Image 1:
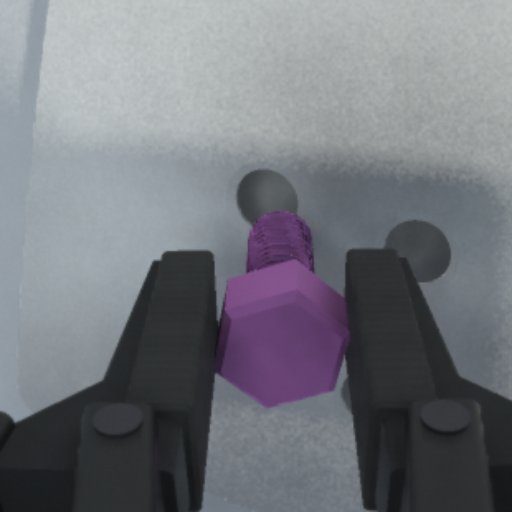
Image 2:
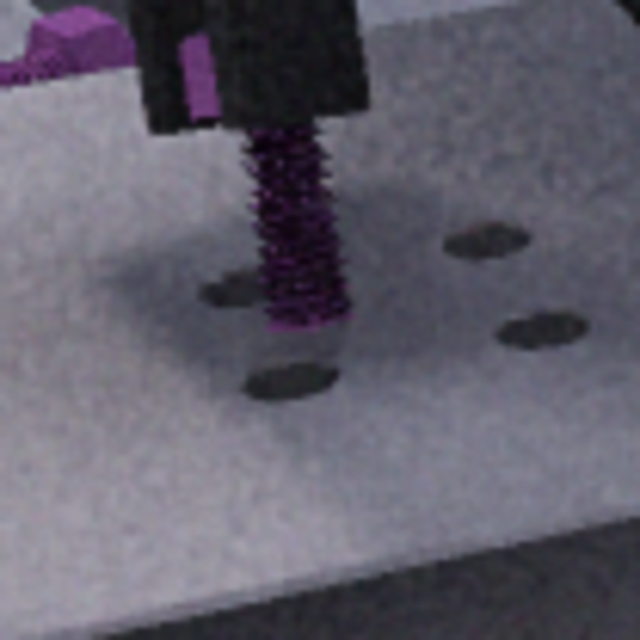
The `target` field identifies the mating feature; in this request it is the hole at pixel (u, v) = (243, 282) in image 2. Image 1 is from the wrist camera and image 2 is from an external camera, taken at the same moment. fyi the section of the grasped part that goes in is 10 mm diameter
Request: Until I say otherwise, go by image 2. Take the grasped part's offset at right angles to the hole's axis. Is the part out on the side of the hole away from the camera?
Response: No
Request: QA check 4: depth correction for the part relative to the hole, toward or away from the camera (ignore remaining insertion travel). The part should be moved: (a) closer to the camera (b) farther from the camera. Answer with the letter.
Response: b
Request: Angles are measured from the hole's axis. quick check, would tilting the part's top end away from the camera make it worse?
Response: yes
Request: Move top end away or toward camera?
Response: toward
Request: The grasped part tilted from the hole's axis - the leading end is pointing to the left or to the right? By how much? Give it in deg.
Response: Right, 1.5°
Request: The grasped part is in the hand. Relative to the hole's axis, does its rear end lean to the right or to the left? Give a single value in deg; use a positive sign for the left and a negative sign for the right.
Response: +1.5
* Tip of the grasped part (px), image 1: (279, 238)
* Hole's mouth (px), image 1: (416, 254)
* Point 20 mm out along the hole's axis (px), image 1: (388, 306)
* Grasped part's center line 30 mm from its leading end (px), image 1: (281, 344)
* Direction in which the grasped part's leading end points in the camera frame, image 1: [-0.01, -0.53, 0.85]
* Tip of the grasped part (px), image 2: (311, 325)
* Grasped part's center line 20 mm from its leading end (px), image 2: (282, 142)
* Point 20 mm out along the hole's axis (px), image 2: (221, 118)
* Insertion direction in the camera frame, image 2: [0.01, 0.92, 0.39]
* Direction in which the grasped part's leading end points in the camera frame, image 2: [0.14, 0.99, 0.07]
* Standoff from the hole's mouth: 2.9 mm
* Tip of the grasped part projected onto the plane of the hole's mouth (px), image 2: (314, 349)
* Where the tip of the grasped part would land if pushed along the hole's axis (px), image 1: (286, 232)
